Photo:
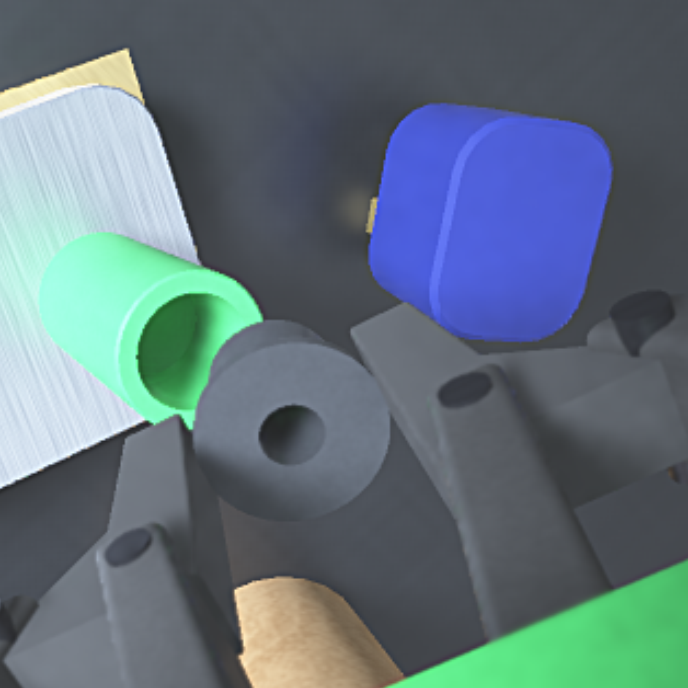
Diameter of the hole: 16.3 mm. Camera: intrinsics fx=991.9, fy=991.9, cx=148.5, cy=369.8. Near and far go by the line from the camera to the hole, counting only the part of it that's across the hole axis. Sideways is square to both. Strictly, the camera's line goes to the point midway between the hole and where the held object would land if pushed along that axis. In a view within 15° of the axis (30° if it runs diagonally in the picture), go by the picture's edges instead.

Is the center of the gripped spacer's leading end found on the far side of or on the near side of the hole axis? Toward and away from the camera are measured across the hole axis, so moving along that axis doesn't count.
Far side
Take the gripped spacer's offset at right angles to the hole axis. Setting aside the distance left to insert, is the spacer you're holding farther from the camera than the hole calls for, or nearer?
Farther
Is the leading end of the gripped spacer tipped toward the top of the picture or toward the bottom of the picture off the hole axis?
Up
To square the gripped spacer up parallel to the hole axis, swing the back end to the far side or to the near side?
Far side
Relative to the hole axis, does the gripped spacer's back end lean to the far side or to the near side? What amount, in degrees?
Near side, 13.6°
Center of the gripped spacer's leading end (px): [272, 380]
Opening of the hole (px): [193, 352]
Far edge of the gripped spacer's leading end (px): [322, 414]
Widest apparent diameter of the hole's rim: 122 px
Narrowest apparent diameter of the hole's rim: 108 px
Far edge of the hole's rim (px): [239, 378]
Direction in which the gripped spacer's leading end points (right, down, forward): [-0.02, -0.37, 0.93]
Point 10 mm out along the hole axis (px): [225, 371]
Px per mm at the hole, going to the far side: 6.7
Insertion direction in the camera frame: [-0.35, -0.25, 0.90]
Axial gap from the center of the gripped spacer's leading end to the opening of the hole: 12 mm
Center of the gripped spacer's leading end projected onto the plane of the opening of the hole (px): [230, 357]
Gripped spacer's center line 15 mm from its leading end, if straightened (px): [335, 416]
